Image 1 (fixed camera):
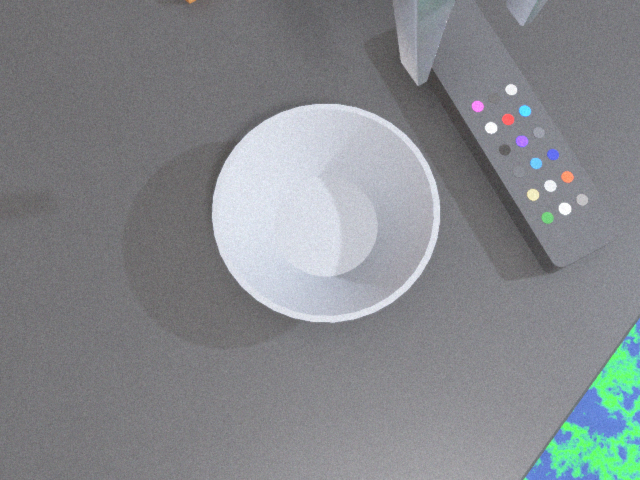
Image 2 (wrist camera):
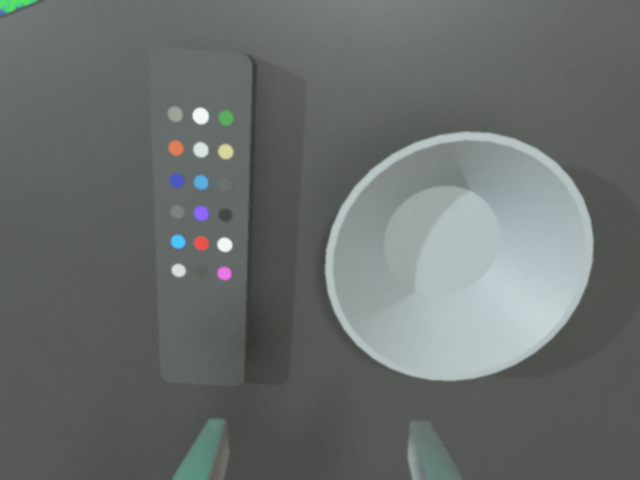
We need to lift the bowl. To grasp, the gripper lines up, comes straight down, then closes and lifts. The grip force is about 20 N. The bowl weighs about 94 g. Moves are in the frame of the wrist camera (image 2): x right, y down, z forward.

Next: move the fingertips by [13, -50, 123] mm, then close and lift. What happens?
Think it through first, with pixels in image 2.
Open fingertips: [298, 242] and [392, 243]
Their height above the table: 25 mm
Way in: clear.
The fingers overlap it by 14 mm from their tips.
Width at the pads: 15 mm
Once gripped, the pads press on it about 20° from head-on.
Weight: about 94 g
Center of mass: [447, 250], 57 mm horizontally from the middle of where it's gripped
That's more twist than the pads can resist.
Answer: It swings in the fingers, since they grip too far from its center of mass.

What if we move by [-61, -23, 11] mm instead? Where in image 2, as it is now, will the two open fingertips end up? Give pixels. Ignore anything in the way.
[18, 341] and [185, 342]

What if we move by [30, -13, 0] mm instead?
[343, 384] and [524, 385]

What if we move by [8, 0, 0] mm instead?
[258, 436] and [440, 437]

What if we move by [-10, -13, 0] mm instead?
[190, 386] and [372, 387]
